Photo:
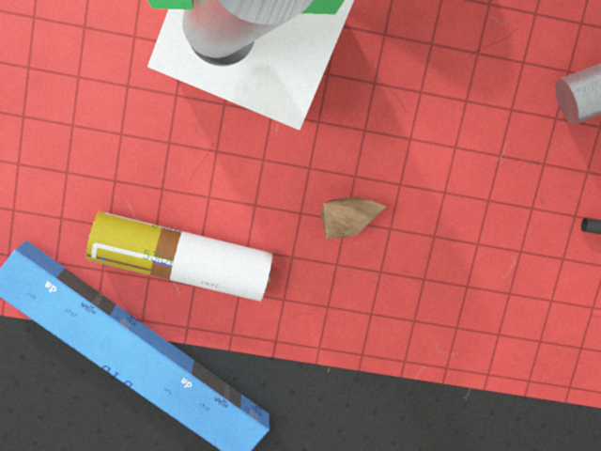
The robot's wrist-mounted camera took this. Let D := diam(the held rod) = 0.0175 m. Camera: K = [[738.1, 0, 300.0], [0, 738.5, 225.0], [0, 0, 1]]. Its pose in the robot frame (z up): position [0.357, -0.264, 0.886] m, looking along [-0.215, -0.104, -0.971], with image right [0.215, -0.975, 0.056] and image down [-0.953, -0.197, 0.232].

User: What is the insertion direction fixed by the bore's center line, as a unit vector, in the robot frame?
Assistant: [0.00, 0.00, -1.00]
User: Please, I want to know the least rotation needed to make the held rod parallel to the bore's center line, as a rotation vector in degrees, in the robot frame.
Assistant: [-7, -5, 0]
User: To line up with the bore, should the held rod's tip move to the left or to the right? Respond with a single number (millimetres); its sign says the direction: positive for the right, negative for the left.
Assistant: 1.0
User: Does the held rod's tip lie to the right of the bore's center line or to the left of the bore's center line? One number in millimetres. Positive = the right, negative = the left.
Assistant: -1.0
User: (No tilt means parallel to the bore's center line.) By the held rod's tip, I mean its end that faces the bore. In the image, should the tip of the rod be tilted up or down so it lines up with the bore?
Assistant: up
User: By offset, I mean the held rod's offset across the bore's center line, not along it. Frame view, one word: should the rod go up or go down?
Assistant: down
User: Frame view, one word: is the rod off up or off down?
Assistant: up
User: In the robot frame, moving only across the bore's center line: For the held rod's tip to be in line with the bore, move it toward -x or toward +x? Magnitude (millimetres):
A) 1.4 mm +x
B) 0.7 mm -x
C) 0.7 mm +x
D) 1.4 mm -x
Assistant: D
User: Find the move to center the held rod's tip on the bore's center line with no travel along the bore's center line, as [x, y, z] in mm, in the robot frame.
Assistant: [-1.4, -1.3, 0.0]
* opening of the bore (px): [221, 31]
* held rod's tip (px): [215, 23]
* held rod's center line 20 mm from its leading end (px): [221, 15]
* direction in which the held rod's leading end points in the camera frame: [-0.19, -0.17, 0.97]
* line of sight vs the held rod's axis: 7°
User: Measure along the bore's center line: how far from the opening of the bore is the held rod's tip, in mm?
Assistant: Hard to tell when looking along the axis: probably 5 to 28 mm. A side view would settle it.
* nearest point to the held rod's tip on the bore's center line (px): [219, 30]
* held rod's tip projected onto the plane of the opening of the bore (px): [217, 24]
